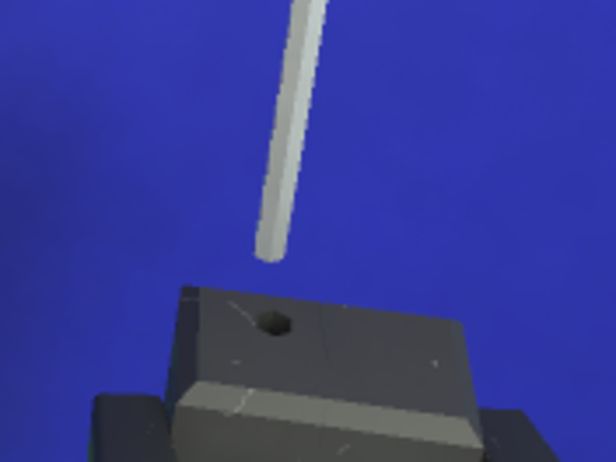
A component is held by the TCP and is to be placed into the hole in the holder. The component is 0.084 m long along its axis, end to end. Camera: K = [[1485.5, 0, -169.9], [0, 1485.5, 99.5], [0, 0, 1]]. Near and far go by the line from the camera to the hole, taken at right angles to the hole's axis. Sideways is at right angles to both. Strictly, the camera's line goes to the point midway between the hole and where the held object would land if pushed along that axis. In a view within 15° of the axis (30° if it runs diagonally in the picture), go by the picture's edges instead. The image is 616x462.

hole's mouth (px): (274, 323)
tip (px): (268, 253)
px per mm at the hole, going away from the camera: 5.8
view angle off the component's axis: 53°
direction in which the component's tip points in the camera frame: [0.03, 0.85, 0.53]
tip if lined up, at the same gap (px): (281, 289)
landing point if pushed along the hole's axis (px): (262, 287)

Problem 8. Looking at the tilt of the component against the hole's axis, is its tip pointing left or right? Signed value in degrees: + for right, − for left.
+1

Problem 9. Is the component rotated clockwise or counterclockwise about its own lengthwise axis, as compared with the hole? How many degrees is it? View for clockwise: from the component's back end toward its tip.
Can't tell exactly from this view: somewhere between 12° clockwise and 26° counterclockwise. A closer look or another angle would help.

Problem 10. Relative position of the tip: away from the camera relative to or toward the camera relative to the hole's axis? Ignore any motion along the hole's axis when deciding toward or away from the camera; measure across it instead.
away

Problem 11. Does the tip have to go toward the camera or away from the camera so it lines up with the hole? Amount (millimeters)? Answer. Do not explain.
5.7 mm toward
